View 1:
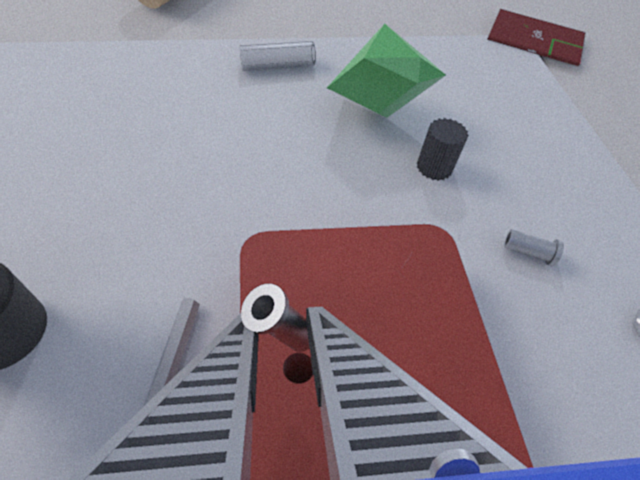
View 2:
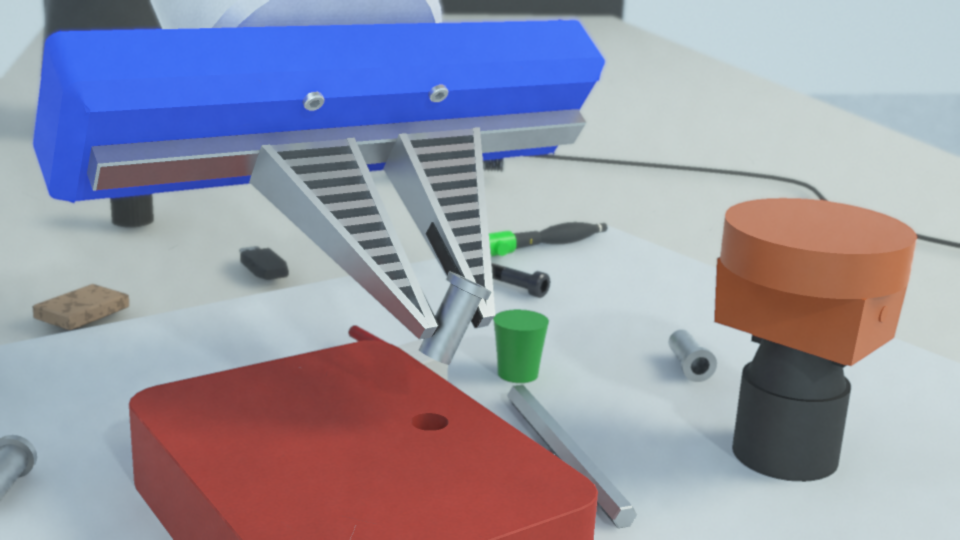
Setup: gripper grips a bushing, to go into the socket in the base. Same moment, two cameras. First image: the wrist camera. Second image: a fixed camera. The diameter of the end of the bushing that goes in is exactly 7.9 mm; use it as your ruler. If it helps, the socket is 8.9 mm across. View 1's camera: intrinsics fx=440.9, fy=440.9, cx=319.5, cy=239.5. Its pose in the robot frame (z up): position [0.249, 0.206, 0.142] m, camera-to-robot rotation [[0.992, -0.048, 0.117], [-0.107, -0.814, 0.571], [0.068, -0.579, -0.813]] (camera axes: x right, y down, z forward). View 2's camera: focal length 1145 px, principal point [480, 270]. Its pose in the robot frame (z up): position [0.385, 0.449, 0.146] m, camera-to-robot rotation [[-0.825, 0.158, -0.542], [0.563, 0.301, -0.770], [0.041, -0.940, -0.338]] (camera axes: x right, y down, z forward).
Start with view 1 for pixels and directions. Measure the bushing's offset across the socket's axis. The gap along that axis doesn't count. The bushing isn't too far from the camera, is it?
Yes, it is.
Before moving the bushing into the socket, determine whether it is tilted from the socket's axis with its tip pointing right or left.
Right
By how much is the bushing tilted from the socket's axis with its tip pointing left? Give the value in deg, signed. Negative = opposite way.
-28
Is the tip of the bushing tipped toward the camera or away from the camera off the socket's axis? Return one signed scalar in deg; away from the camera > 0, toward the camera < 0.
5
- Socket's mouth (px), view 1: [298, 367]
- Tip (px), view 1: [302, 336]
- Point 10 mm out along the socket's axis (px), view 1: [299, 354]
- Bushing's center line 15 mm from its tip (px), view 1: [272, 314]
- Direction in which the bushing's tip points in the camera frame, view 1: [0.41, 0.49, 0.76]
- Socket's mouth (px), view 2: [429, 421]
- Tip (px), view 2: [434, 357]
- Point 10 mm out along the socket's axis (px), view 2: [430, 382]
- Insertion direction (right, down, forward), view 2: [-0.04, 0.94, 0.34]
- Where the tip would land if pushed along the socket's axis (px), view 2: [432, 425]
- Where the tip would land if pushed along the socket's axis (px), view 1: [300, 361]
